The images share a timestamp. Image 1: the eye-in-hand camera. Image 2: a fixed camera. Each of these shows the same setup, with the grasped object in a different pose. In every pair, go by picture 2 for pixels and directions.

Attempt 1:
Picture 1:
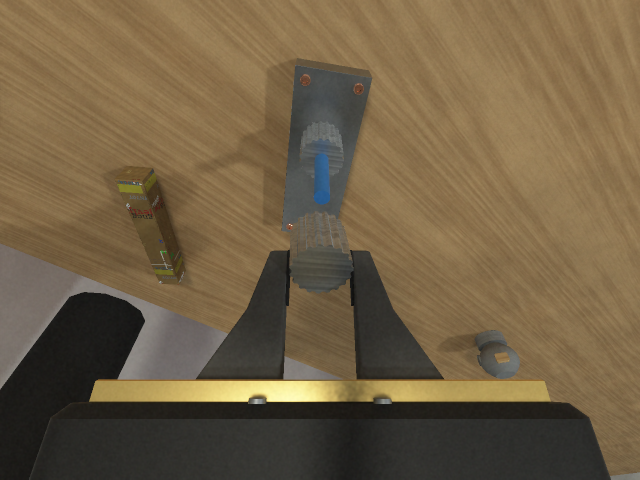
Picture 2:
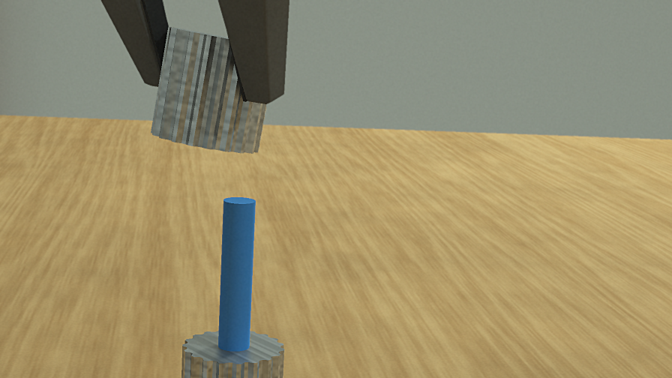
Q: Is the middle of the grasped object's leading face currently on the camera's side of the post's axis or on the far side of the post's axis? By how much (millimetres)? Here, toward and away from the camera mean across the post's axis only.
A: camera's side, 5 mm
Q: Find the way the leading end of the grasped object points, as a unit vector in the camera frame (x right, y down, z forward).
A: [-0.19, 0.97, 0.13]
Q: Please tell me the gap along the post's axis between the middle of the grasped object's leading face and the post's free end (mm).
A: 13 mm

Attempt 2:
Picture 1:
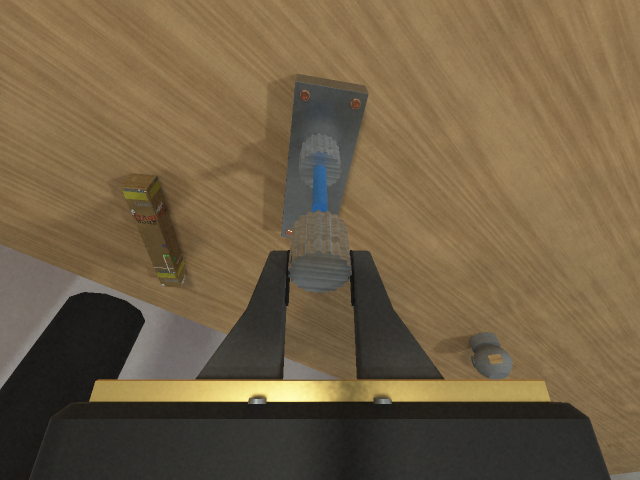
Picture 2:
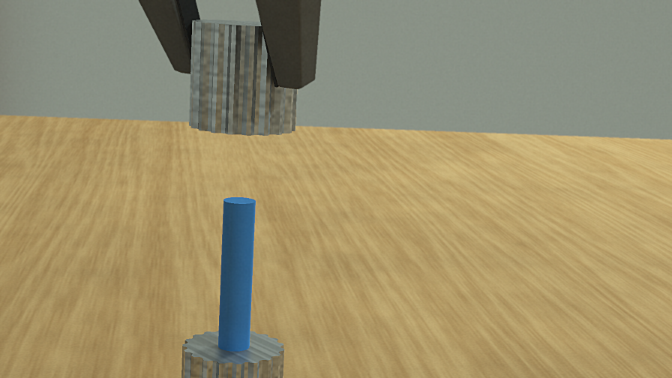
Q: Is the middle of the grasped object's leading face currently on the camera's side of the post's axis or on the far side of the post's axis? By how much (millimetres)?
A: 0 mm
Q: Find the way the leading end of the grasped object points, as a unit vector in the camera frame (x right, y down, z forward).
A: [-0.06, 0.98, 0.19]
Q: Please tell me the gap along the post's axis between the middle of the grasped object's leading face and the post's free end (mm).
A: 16 mm

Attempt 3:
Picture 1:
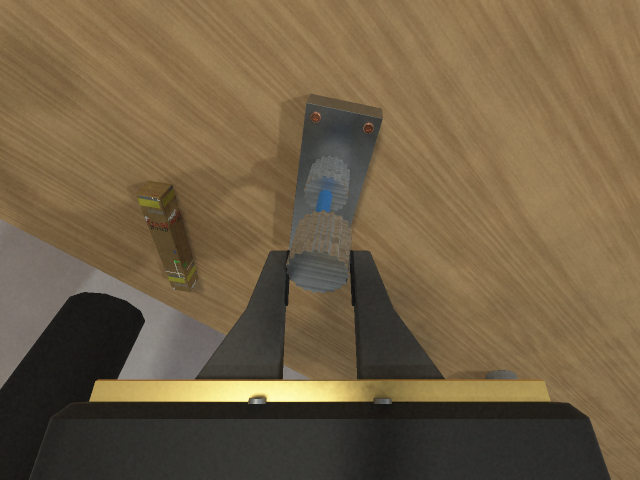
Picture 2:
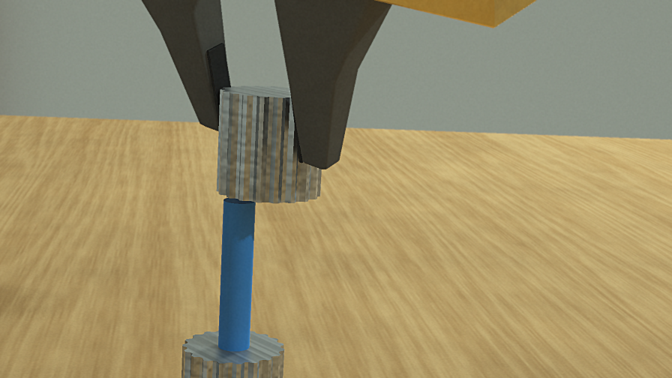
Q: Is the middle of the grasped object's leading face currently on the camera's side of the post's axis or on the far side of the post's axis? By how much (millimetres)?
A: far side, 2 mm
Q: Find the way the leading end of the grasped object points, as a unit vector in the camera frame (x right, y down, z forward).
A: [-0.06, 0.98, 0.19]
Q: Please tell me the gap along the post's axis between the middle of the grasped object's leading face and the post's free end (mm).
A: 2 mm

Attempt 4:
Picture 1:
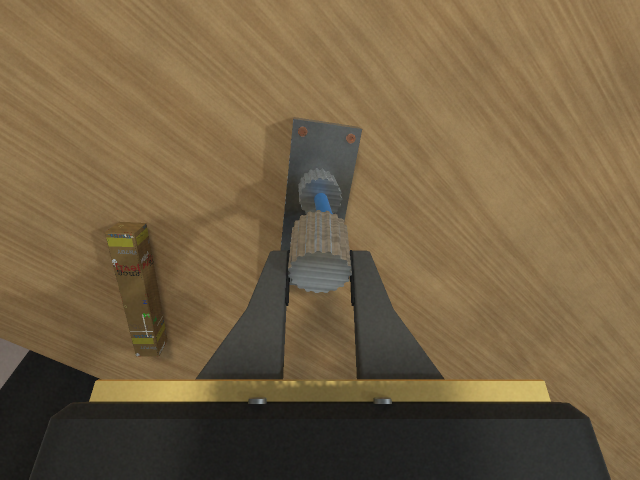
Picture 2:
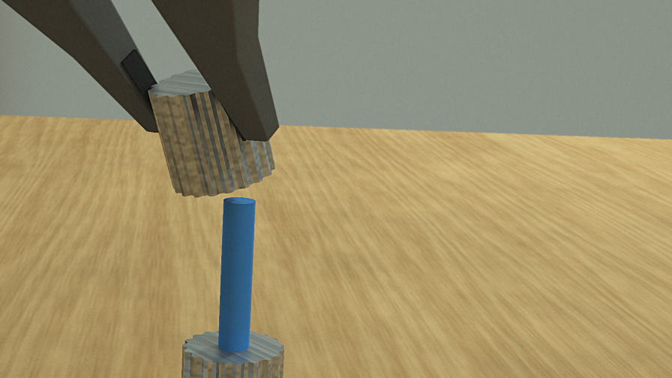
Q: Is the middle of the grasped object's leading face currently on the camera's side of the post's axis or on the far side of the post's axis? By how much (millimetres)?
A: far side, 1 mm
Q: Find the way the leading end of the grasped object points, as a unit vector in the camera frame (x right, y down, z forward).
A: [0.19, 0.92, 0.35]
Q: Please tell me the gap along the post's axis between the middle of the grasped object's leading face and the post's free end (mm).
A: 5 mm

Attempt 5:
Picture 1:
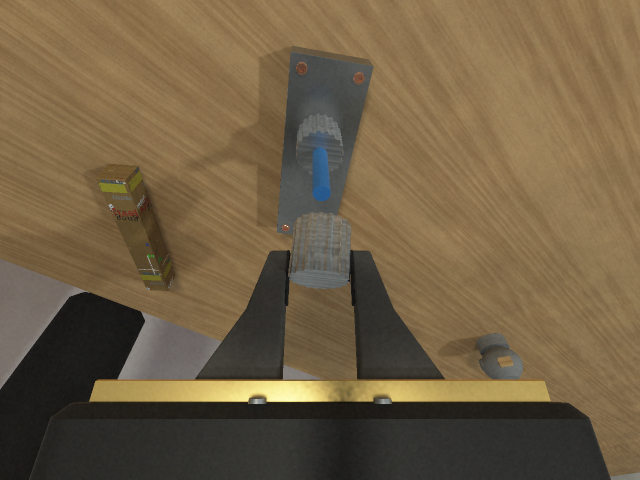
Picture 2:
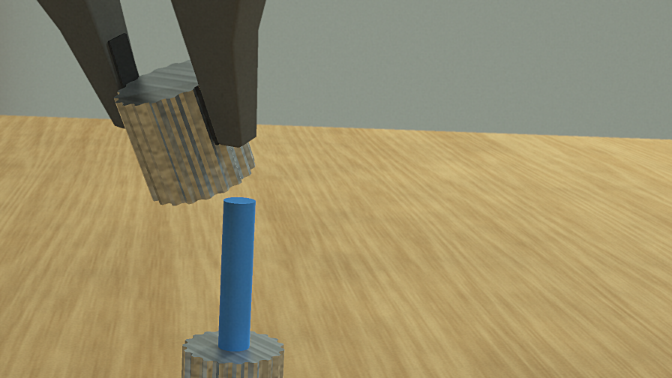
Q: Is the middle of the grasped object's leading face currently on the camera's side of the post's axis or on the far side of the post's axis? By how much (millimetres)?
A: camera's side, 8 mm
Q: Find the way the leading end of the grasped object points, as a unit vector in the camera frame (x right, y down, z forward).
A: [0.26, 0.87, 0.41]
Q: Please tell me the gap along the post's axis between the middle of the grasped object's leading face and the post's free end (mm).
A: 6 mm

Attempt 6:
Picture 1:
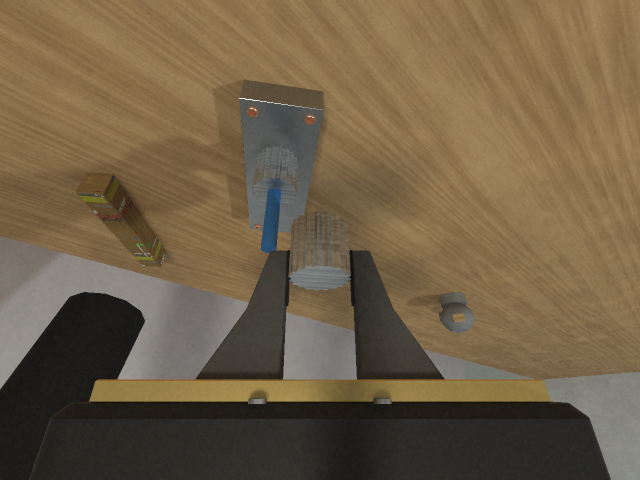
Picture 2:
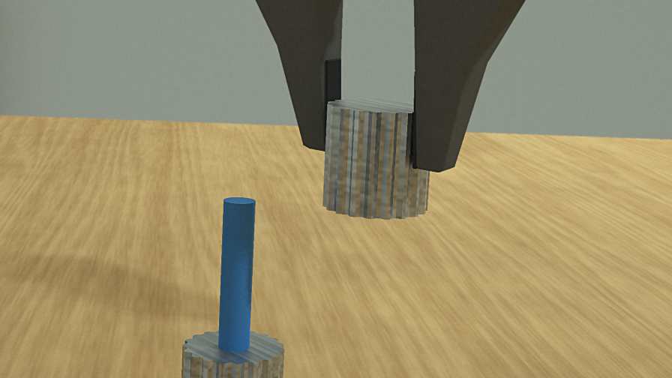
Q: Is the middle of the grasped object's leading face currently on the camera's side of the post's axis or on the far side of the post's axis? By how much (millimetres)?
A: camera's side, 1 mm
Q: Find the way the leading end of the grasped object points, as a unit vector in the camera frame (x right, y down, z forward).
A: [-0.05, 0.98, 0.21]
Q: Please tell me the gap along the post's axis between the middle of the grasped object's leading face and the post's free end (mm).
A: 0 mm
